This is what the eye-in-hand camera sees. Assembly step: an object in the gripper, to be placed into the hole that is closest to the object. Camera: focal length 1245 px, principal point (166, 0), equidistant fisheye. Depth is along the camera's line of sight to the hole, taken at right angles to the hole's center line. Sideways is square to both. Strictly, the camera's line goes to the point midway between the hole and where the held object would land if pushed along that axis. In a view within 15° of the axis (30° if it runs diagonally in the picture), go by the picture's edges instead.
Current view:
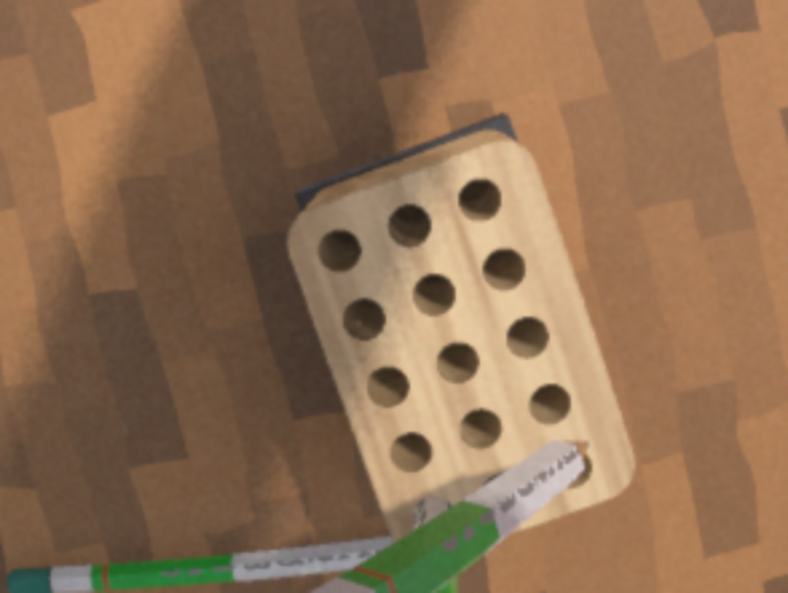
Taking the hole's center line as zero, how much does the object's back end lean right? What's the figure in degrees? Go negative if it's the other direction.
-16
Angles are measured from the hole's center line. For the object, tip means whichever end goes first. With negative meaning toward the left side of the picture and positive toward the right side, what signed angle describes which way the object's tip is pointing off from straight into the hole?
+16°
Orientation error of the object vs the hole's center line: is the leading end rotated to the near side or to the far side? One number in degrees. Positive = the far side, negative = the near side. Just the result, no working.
15
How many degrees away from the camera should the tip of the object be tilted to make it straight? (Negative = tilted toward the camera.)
-15°
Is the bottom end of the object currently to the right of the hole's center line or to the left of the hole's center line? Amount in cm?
0.35 cm right
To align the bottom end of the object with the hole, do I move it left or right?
Left
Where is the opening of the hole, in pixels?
(550, 404)
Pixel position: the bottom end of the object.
(586, 443)
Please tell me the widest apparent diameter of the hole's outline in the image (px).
44
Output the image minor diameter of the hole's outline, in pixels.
40
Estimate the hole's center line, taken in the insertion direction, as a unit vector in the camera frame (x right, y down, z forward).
[0.20, 0.06, 0.98]
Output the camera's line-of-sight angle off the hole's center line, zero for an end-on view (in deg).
16
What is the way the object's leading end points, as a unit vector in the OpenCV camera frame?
[0.53, 0.16, 0.84]
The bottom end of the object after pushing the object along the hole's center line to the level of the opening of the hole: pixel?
(567, 400)
